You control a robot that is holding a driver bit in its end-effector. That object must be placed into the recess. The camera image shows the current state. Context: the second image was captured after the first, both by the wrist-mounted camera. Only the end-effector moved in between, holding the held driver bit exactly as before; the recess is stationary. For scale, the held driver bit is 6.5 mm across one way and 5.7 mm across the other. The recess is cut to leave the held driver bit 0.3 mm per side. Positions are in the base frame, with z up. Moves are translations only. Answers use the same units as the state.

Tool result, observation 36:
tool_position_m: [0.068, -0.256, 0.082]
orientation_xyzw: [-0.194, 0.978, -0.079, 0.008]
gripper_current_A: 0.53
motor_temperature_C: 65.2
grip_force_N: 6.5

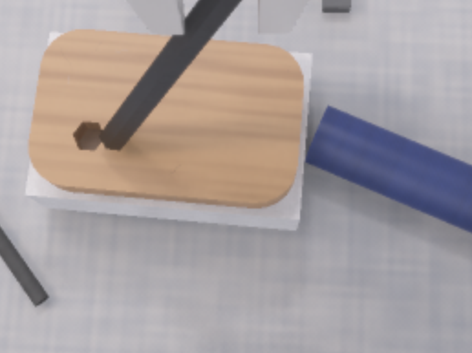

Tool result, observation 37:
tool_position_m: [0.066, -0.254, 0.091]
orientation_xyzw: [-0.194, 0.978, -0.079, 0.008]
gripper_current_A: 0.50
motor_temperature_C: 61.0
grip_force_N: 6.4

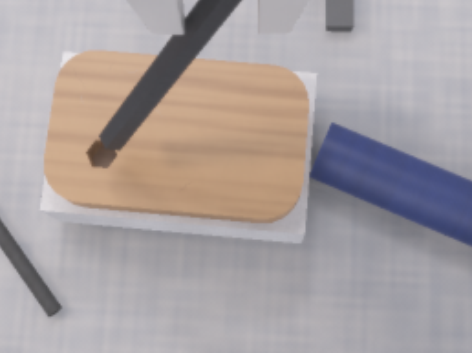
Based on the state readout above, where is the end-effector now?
[0.066, -0.254, 0.091]
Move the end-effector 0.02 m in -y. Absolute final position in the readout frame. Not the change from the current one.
[0.066, -0.274, 0.091]
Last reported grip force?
6.4 N
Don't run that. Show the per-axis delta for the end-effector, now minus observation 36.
[-0.002, 0.002, 0.009]
